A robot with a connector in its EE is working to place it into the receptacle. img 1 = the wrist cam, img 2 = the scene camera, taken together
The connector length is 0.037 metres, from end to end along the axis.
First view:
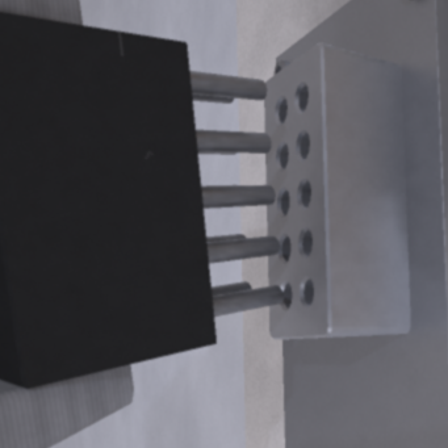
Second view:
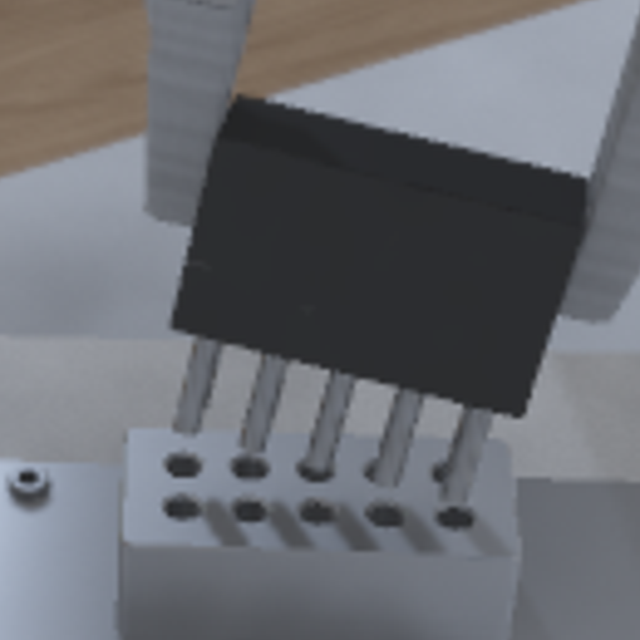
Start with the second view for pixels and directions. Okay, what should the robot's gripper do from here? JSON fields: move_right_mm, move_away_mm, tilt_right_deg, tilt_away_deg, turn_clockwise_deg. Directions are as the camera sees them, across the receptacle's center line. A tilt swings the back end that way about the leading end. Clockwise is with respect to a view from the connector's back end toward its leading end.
{"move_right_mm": 0.0, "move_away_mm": 0.5, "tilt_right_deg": -9, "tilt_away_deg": -14, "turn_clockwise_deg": -10}
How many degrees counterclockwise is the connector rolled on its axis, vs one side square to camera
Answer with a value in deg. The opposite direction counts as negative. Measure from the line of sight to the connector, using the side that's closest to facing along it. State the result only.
0
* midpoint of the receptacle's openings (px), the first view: (293, 198)
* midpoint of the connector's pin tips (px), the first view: (253, 194)
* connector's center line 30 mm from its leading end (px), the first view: (37, 203)
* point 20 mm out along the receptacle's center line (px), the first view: (159, 184)
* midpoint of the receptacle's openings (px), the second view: (317, 490)
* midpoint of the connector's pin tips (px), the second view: (321, 451)
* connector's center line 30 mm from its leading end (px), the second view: (388, 216)
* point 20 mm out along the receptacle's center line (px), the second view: (330, 356)
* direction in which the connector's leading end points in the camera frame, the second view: [-0.15, 0.85, 0.51]
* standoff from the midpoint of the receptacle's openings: 6.4 mm
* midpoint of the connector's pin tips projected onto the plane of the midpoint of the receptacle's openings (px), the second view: (317, 492)
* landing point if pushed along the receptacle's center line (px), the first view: (292, 198)
